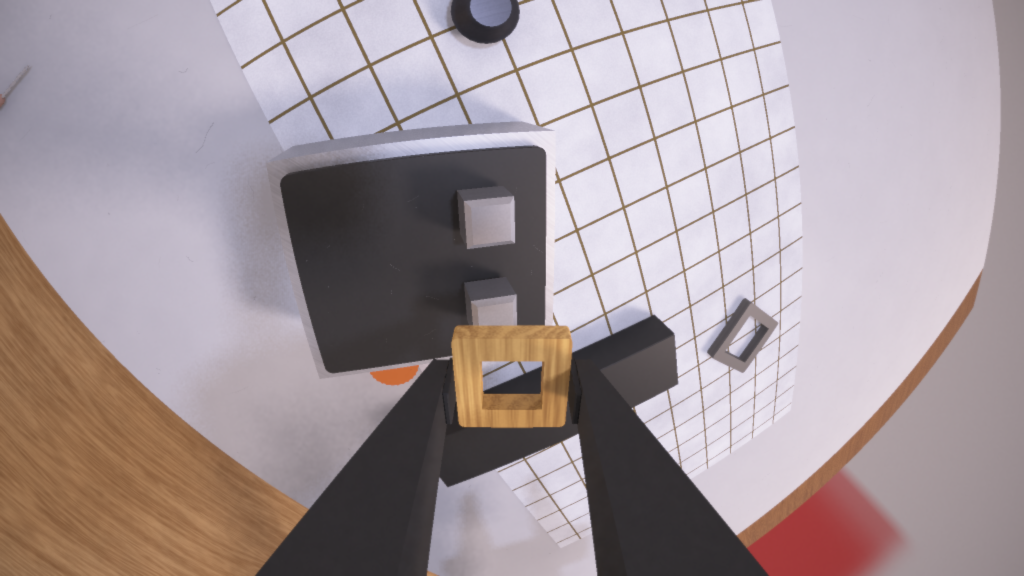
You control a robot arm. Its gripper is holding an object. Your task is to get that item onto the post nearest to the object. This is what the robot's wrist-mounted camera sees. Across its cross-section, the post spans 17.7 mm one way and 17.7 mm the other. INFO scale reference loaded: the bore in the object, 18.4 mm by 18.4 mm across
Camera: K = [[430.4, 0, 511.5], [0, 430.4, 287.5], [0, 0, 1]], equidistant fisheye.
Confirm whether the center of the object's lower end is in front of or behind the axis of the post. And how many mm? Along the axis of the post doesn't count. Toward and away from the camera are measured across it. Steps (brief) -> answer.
Leading end at (511, 371), post at (496, 320)
Gap along the axis ≈ 37.3 mm
Pushed straight on, it lands at (486, 313)
Its miss has a component of 10.5 px toward the viewer
Scale that way ≈ 2.2 px/mm
Offset = 10.5 / 2.2 = 4.8 mm
=> 4.8 mm in front
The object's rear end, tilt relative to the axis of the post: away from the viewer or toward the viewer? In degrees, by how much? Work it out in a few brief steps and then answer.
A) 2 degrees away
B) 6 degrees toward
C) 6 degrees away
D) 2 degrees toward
Leading end at (511, 371)
10 mm back along its center line: (511, 392)
If it were straight, that would be at (520, 391)
The difference has a component of 2.5 px toward the viewer
At about 2.5 px/mm, that's 2.5 / 2.5 = 1.0 mm
Its rear end leans asin(1.0 / 10) = 6° that way, so its leading end points away from the viewer
=> B
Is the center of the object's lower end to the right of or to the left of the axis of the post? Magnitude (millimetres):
2.2 mm left
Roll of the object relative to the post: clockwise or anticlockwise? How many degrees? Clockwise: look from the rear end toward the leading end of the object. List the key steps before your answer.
Across its leading end, its midline runs from (457, 371) to (566, 371)
Matched to the post, that would run from (458, 372) to (566, 369)
So it's rolled about 2° clockwise
=> 2 degrees clockwise
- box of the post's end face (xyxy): [477, 302, 513, 337]
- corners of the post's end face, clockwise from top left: (477, 307), (512, 302), (513, 332), (479, 337)
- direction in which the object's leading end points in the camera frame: [0.00, -0.44, 0.90]
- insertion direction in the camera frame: [-0.26, -0.44, 0.86]
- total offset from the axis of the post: 5.3 mm
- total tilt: 15 degrees
